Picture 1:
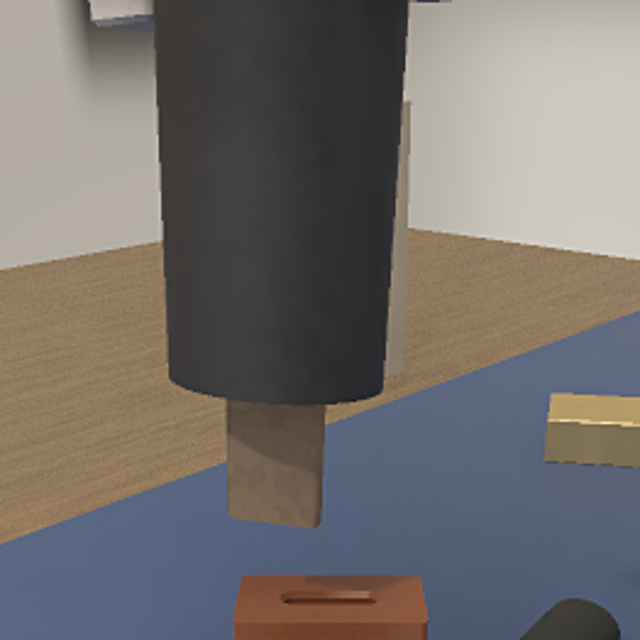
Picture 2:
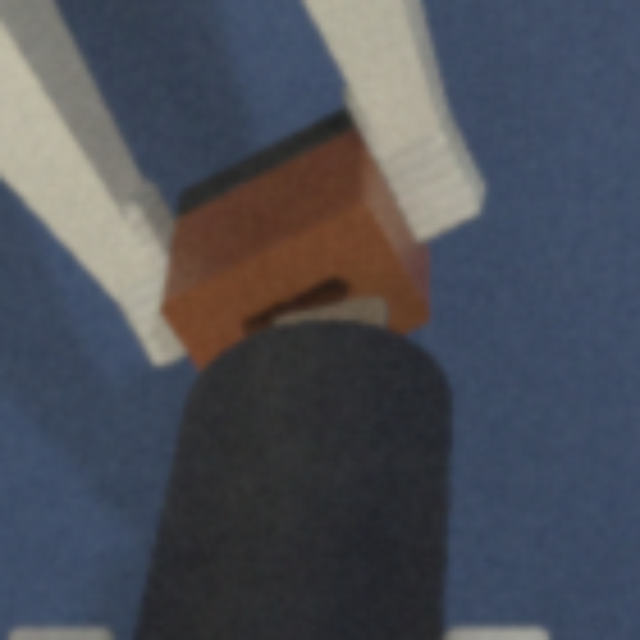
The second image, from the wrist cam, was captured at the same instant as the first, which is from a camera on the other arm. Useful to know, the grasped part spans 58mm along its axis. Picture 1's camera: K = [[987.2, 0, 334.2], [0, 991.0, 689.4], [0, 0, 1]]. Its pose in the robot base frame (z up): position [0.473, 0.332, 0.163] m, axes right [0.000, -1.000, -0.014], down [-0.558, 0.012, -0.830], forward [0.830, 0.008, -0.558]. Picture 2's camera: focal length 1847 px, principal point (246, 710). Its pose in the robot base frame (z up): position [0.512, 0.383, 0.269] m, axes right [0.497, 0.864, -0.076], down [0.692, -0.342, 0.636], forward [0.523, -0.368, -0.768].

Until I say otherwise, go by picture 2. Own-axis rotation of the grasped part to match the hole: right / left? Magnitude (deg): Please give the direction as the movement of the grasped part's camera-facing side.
13° left
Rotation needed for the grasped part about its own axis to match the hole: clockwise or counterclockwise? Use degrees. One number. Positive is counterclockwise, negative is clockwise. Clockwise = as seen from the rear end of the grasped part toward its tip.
13
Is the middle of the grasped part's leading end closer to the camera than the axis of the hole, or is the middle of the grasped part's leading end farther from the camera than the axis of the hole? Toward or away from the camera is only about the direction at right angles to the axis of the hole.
Closer
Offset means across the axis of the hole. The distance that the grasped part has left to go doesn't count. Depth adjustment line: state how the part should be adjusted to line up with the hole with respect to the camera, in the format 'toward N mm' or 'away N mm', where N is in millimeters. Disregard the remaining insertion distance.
away 7.1 mm
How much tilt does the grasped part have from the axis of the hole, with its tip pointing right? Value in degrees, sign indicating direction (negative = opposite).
3
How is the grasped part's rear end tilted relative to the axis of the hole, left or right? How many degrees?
3° left
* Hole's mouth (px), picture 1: (330, 597)
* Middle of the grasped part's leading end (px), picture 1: (274, 520)
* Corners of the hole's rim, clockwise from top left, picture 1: (285, 593), (376, 593), (376, 602), (284, 602)
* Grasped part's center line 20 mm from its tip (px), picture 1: (276, 341)
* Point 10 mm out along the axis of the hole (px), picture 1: (330, 522)
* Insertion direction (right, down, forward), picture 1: [0.00, 0.86, 0.50]
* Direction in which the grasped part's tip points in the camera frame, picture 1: [-0.04, 0.85, 0.52]
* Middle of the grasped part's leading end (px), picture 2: (329, 315)
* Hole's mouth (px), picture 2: (294, 313)
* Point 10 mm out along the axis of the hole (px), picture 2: (291, 369)
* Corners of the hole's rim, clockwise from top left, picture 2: (237, 327), (339, 278), (352, 299), (251, 347)
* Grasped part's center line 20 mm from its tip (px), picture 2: (312, 442)
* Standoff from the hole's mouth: 11.9 mm
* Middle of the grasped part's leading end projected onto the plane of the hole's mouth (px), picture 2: (332, 250)
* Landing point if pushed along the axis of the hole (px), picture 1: (277, 612)
